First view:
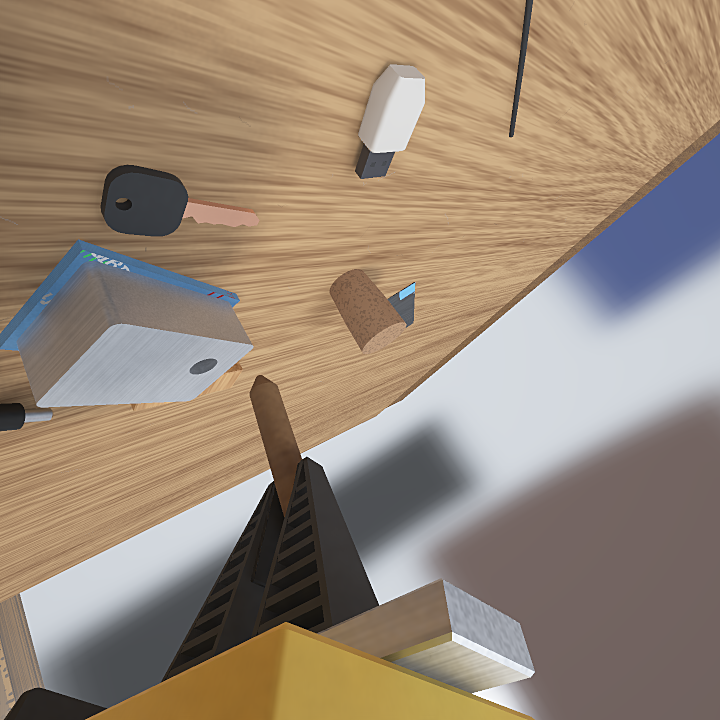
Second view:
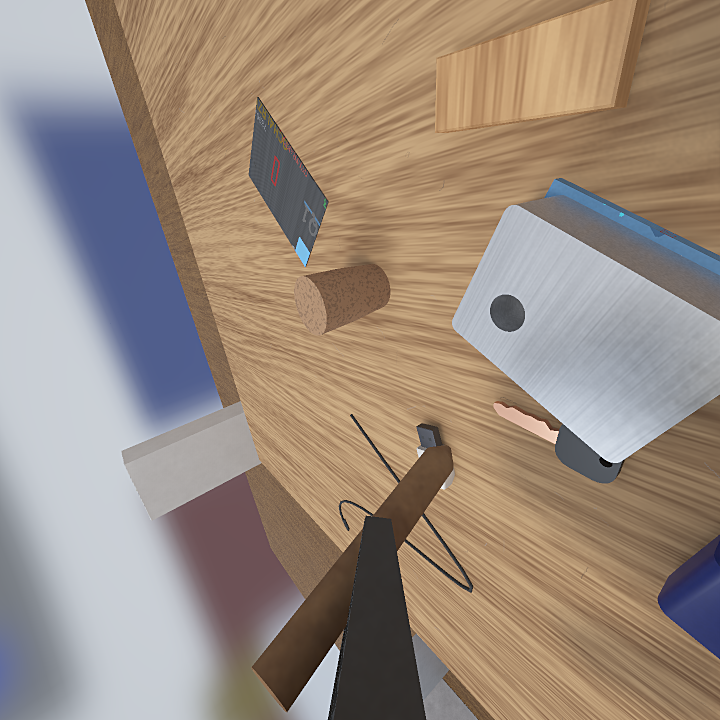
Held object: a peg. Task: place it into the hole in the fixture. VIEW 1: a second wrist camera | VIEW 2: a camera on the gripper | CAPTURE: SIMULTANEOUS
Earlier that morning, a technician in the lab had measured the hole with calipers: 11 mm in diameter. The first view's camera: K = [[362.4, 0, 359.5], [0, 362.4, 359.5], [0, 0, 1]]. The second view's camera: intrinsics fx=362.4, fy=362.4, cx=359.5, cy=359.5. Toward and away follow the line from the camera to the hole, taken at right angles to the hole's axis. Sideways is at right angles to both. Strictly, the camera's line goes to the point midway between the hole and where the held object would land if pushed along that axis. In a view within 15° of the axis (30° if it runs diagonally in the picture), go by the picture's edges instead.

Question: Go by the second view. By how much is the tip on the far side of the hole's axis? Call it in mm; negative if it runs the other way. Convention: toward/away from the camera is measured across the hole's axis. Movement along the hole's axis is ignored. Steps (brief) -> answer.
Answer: The second view: tip at [447, 448], hole at [506, 313]
The first view: tip at [259, 376], hole at [203, 366]
Let g be the gap along the axis, d the offset away from the second view's camera, and s the offset downward in the second view
s ≈ 23.7 mm
In the second view it looks 29.9 mm out along the axis: 0.59 g + 0.8 d - 0.15 s = 29.9
In the first view it looks 9.7 mm out along the axis: 0.9 g - 0.15 d - 0.42 s = 9.7
Solving: g = 25.7 mm, d = 22.9 mm
Answer: 22.9
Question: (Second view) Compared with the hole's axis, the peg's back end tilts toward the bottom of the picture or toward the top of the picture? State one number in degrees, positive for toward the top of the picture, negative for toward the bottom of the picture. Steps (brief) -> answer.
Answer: Tip at [447, 448]
50 mm back along its center line: [330, 605]
If it were straight, that would be at [292, 557]
The difference has a component of 56.5 px toward the bottom of the picture
At about 5.25 px/mm, that's 56.5 / 5.25 = 10.8 mm
Its back end leans asin(10.8 / 50) = 12° that way, so its tip points toward the top of the picture
Answer: -12
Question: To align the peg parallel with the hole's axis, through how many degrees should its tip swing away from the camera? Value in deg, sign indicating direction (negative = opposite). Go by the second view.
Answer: -7
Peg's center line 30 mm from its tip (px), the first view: [286, 464]
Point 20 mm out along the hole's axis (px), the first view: [224, 409]
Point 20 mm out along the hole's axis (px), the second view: [461, 334]
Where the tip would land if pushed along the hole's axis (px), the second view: [500, 410]
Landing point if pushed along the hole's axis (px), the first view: [225, 314]
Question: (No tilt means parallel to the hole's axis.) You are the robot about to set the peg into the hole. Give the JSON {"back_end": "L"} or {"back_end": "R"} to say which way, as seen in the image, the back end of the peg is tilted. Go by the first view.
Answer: {"back_end": "L"}
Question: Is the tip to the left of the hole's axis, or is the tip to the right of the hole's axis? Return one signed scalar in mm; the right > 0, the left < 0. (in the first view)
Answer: 15.0
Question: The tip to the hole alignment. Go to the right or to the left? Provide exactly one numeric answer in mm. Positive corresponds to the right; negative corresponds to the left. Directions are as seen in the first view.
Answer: -15.0
